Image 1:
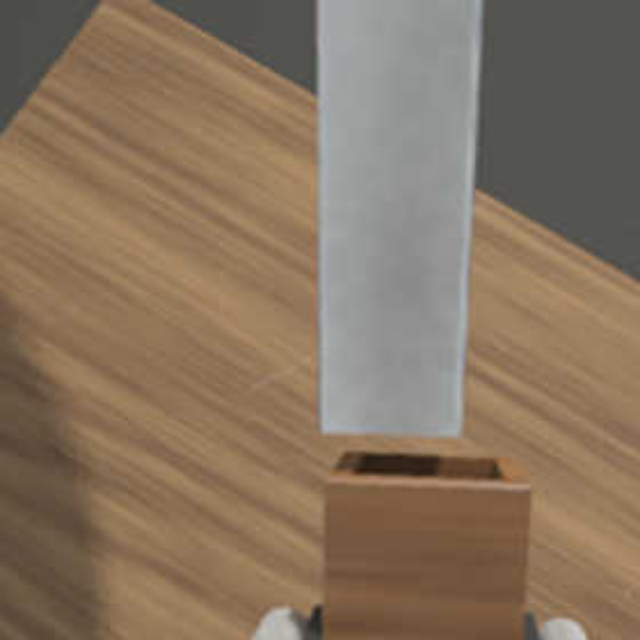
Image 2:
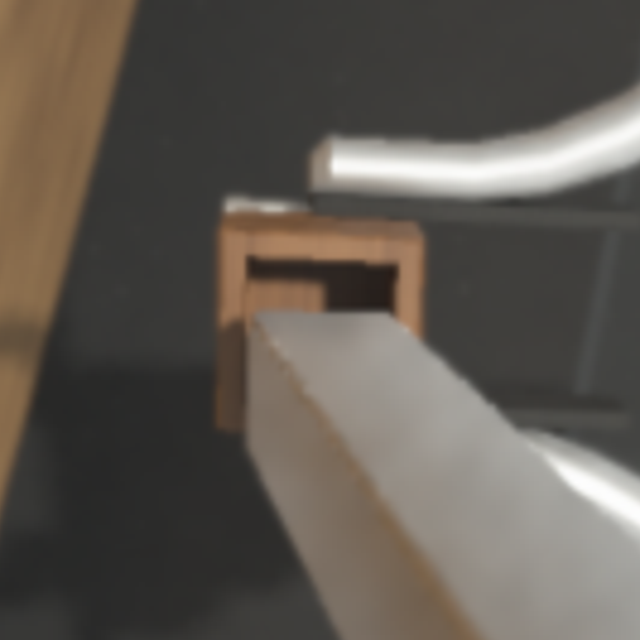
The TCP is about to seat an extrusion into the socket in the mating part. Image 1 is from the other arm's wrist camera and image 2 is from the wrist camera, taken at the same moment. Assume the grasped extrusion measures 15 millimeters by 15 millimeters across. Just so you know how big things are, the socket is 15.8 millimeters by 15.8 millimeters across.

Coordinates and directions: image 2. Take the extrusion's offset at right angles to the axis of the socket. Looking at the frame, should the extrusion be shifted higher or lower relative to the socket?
Higher
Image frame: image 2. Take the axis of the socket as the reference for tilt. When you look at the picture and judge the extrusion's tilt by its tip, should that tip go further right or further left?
The tip should go further right.
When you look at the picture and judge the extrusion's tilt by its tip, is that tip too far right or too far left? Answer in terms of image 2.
The tip is too far left.
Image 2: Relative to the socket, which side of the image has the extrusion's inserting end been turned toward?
Left
